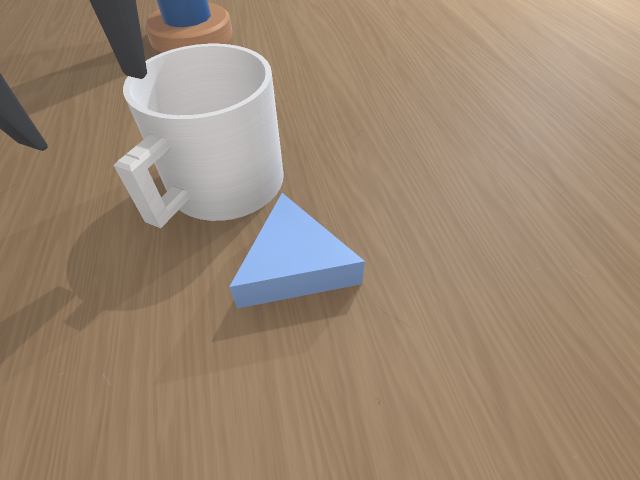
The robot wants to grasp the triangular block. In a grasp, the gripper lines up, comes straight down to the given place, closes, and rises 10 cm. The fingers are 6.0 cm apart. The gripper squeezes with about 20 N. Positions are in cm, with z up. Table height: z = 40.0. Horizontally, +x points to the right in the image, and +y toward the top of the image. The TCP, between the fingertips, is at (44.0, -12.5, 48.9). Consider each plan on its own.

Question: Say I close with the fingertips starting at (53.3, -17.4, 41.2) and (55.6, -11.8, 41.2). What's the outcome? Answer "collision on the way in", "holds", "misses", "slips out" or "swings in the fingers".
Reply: collision on the way in

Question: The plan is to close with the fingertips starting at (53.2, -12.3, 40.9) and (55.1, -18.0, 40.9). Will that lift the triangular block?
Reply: No.

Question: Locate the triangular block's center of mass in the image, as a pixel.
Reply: (293, 255)
